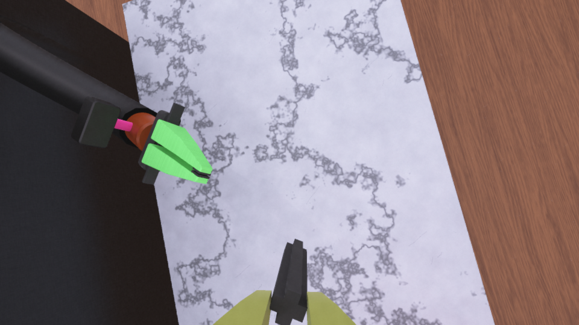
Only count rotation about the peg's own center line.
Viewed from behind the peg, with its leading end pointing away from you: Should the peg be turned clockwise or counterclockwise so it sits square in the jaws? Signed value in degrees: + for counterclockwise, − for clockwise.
19
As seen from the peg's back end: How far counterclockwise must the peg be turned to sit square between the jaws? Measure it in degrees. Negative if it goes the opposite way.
19
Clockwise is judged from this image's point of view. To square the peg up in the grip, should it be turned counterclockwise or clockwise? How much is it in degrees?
Counterclockwise, 19°
